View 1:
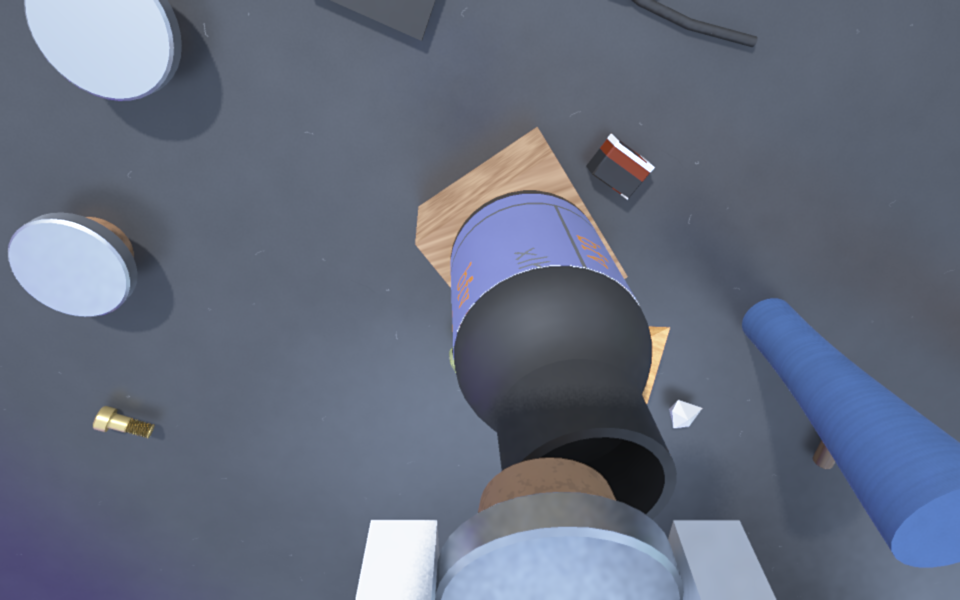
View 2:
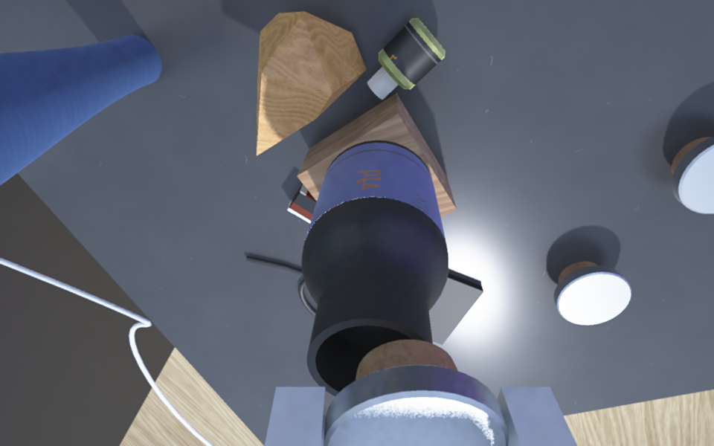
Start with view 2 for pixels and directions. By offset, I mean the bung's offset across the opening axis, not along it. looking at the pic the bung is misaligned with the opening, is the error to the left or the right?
to the right

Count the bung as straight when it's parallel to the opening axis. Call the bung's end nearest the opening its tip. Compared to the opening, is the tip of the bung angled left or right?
Left.

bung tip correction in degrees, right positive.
4
